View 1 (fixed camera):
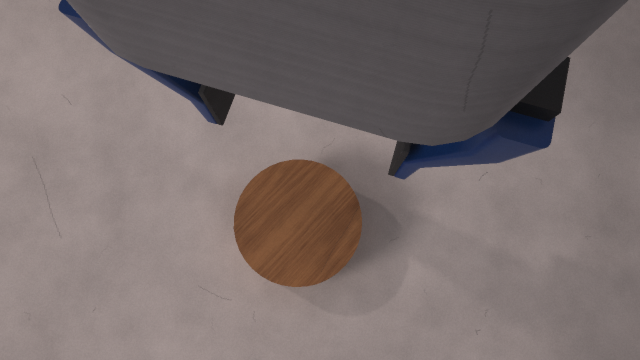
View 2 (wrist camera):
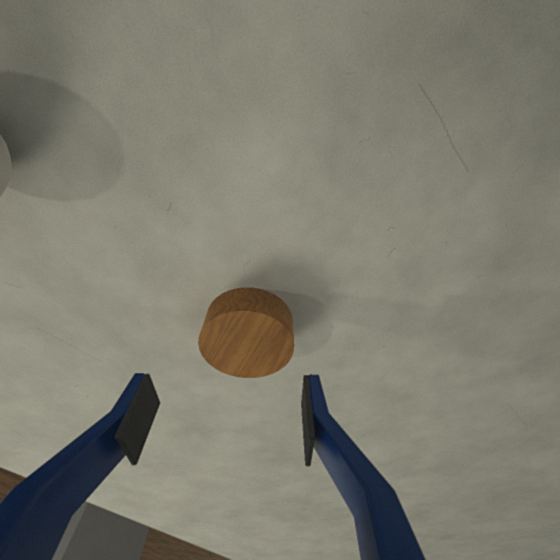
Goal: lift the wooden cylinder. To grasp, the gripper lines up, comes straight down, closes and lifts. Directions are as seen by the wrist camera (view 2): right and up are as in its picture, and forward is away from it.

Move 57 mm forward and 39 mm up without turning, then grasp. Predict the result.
It slips out as the fingers close.

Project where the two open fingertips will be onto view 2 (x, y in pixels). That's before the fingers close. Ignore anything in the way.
(193, 295) and (295, 296)
